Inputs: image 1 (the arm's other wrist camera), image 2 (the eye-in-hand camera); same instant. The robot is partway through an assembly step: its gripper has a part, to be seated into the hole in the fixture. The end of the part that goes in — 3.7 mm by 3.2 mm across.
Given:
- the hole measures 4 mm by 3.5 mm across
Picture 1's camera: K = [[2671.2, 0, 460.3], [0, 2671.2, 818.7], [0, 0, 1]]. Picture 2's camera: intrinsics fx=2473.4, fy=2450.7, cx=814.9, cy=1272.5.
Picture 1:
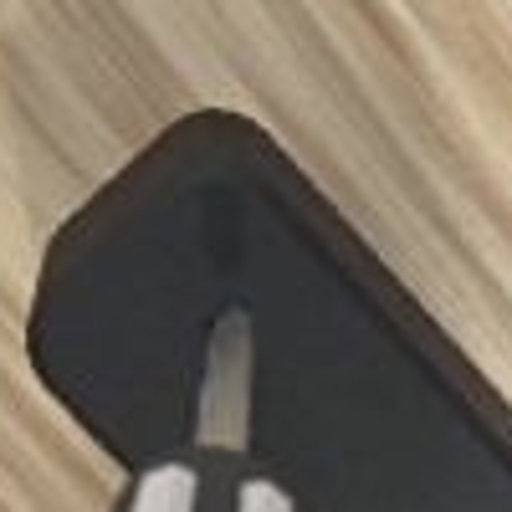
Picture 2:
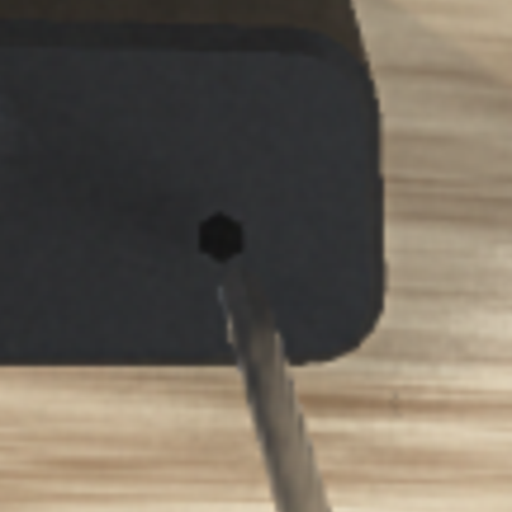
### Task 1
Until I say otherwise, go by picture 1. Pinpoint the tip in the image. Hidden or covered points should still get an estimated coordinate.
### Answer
(235, 328)

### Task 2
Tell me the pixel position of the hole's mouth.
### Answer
(229, 331)

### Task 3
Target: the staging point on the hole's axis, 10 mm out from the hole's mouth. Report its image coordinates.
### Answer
(230, 362)

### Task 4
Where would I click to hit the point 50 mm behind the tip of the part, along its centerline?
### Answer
(214, 487)

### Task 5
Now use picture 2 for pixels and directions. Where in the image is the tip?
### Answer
(240, 288)

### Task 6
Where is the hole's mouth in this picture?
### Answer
(221, 239)

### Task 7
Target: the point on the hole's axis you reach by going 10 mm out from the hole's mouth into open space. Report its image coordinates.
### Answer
(228, 289)

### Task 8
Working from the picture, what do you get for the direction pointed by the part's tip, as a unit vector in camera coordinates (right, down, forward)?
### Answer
[-0.27, -0.68, 0.68]

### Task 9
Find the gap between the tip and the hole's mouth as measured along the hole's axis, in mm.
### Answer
6.0 mm

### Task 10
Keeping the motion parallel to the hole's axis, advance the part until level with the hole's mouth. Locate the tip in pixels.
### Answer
(236, 258)

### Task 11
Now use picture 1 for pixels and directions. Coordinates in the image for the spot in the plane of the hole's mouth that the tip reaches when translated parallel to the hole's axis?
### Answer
(234, 310)

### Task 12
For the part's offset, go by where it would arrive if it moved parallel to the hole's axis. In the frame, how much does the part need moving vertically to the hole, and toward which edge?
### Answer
1.8 mm, toward the bottom edge

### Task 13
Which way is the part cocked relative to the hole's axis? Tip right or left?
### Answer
right

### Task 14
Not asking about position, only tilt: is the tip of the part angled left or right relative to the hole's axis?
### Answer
right

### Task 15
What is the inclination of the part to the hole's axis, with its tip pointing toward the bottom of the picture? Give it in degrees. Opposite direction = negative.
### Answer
+2.5

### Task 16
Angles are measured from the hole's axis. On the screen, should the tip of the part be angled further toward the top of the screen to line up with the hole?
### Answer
Yes

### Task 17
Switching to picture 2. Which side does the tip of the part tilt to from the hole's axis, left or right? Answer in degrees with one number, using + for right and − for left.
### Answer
-3.2

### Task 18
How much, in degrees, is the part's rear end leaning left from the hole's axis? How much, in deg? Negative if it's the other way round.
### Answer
-3.2
